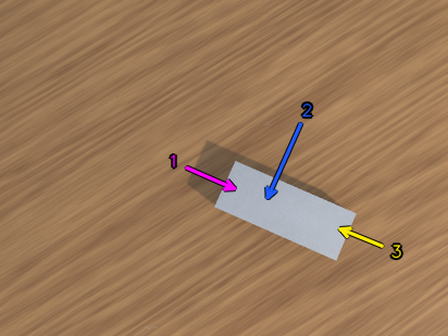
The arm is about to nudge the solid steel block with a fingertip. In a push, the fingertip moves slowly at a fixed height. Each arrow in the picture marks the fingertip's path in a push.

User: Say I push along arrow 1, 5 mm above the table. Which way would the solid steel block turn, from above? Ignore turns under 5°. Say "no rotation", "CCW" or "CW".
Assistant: no rotation
